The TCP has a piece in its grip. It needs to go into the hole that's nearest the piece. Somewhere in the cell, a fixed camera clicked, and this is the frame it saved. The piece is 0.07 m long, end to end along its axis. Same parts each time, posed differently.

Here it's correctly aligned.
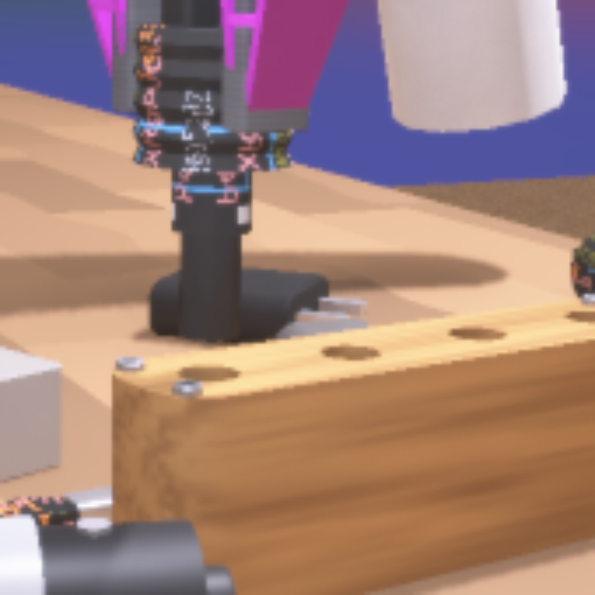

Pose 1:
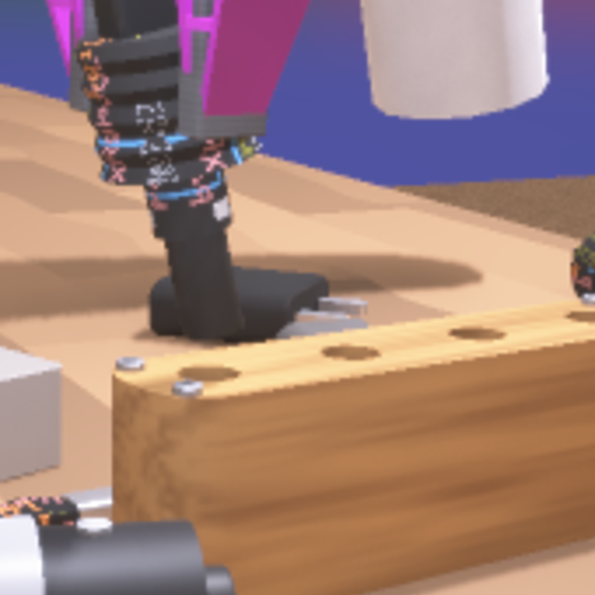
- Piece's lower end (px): (213, 330)
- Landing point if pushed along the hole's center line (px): (212, 375)
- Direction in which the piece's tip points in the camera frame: [0.17, 0.93, 0.32]

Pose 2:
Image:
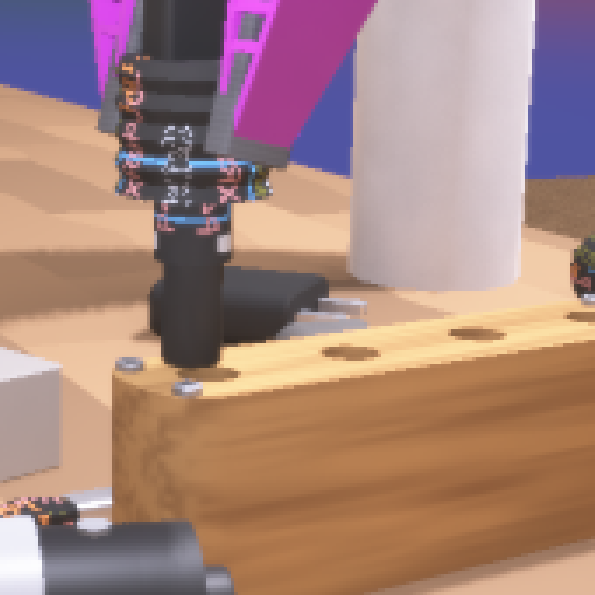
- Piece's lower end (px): (191, 360)
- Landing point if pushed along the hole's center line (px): (191, 367)
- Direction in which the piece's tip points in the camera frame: [-0.03, 0.97, 0.24]

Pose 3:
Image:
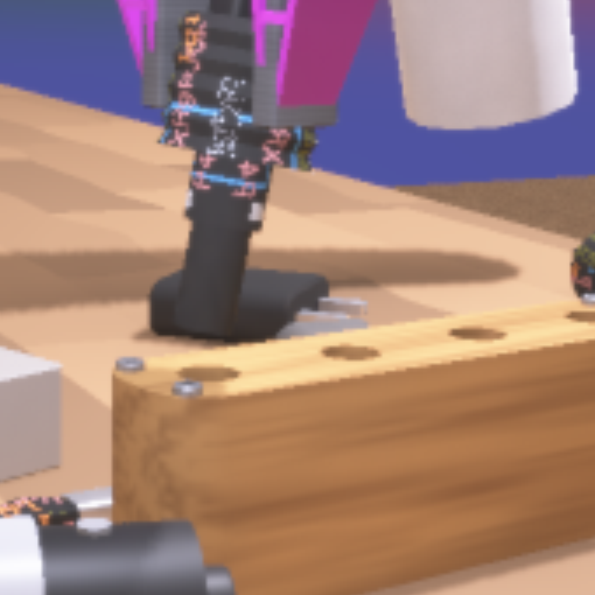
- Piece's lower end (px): (202, 330)
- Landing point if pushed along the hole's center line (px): (201, 372)
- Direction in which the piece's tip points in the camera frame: [-0.19, 0.98, 0.09]

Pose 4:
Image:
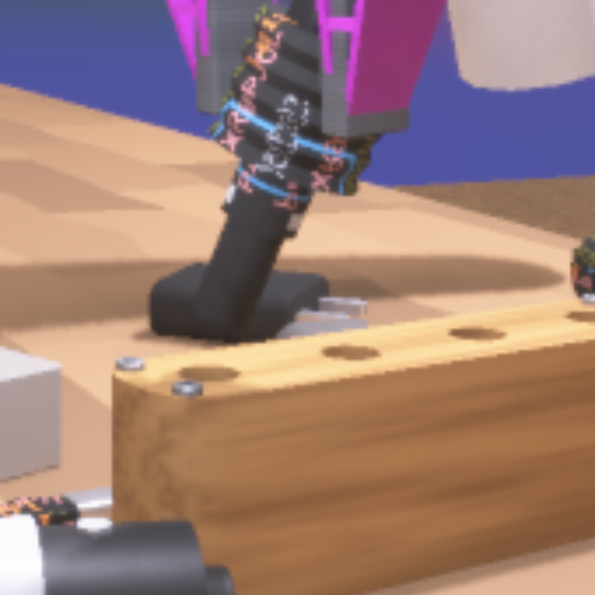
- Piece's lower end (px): (219, 317)
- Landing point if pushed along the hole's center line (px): (217, 371)
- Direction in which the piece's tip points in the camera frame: [-0.38, 0.88, 0.30]

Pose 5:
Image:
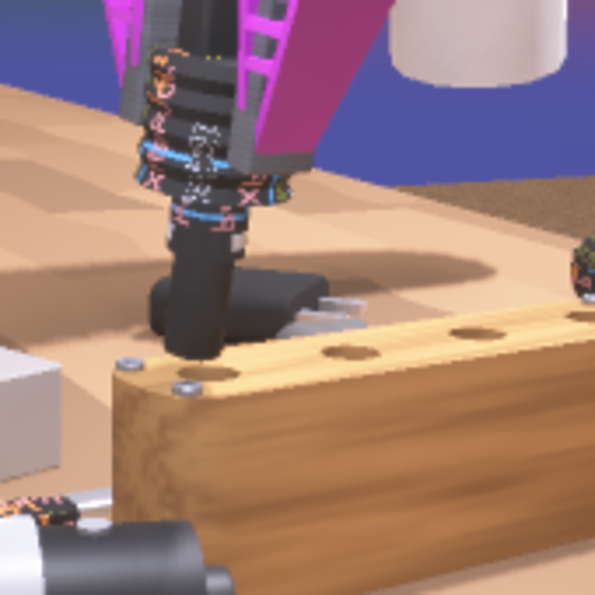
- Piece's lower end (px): (192, 351)
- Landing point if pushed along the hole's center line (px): (192, 366)
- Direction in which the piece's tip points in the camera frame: [-0.14, 0.94, 0.31]

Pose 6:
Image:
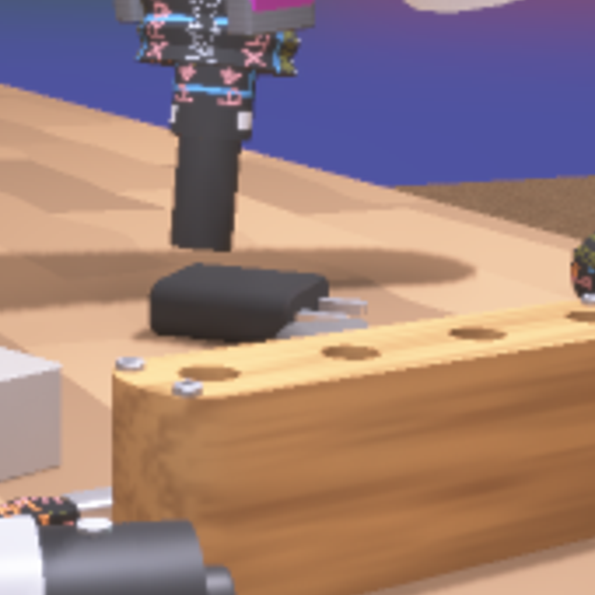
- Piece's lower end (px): (200, 248)
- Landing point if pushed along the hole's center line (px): (198, 380)
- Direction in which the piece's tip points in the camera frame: [-0.09, 0.99, 0.09]

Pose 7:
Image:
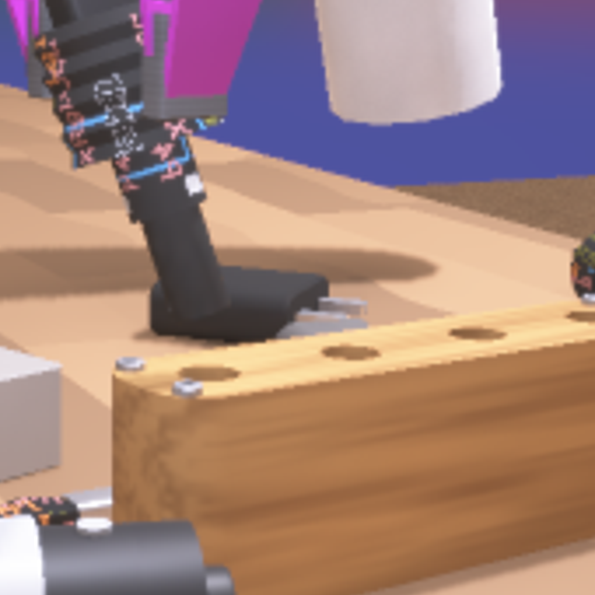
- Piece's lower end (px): (202, 313)
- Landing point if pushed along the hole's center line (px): (201, 374)
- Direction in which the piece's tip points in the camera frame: [0.30, 0.94, 0.15]
